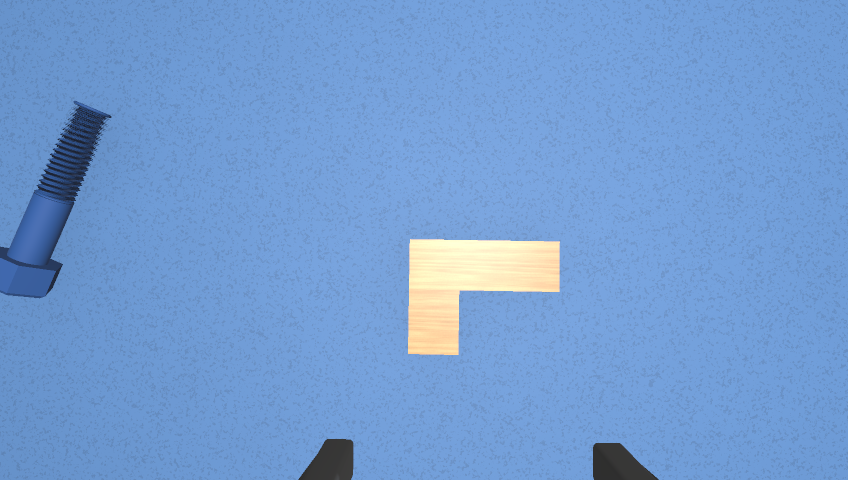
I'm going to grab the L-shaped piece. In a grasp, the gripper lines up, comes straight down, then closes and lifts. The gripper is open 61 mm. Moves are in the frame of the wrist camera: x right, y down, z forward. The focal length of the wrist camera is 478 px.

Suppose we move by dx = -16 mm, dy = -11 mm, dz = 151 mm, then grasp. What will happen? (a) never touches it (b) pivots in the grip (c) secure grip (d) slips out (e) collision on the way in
c

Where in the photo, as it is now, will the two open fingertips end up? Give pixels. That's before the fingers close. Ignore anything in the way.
[364, 318] and [471, 319]
